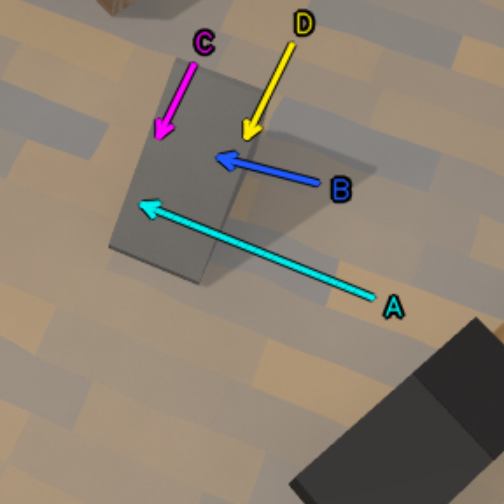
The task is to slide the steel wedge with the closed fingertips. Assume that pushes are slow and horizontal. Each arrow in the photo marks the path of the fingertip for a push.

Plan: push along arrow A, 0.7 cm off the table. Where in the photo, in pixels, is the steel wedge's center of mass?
(195, 162)

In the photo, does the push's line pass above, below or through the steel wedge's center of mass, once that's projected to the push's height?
Below it

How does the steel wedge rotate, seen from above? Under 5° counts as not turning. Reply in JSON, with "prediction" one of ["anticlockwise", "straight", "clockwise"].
{"prediction": "clockwise"}
